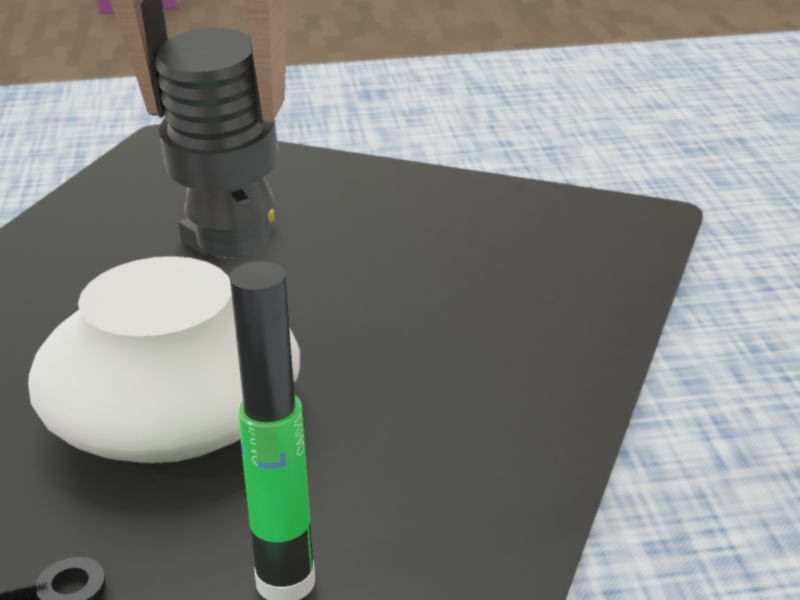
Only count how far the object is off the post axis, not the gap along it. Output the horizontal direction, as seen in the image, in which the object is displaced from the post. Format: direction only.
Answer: left
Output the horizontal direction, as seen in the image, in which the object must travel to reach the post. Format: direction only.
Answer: right
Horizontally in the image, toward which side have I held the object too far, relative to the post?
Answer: The left.
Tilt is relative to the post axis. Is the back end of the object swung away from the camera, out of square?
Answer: No
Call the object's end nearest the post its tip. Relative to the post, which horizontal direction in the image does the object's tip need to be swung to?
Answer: Left
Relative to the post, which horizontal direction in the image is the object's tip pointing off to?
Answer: Right
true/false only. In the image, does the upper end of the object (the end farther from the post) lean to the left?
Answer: true
